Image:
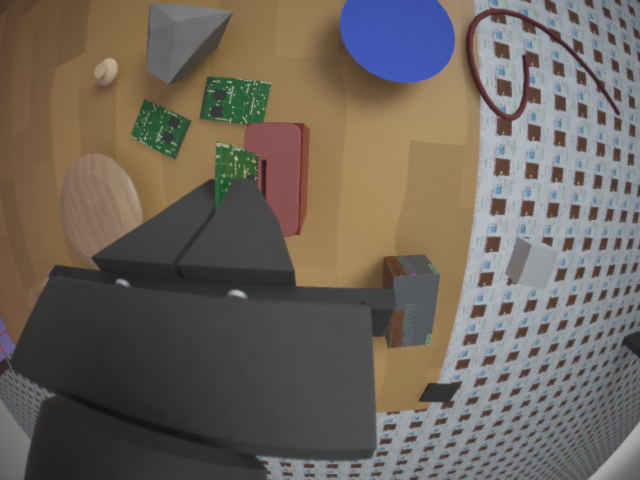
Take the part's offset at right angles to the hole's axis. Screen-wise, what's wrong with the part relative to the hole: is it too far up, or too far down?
It's too far up on the screen.
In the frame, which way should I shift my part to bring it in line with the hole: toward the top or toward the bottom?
bottom
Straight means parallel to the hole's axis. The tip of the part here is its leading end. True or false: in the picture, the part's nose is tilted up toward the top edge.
False
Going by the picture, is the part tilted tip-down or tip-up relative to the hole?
tip-down
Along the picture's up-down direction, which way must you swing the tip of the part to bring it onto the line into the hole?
Upward
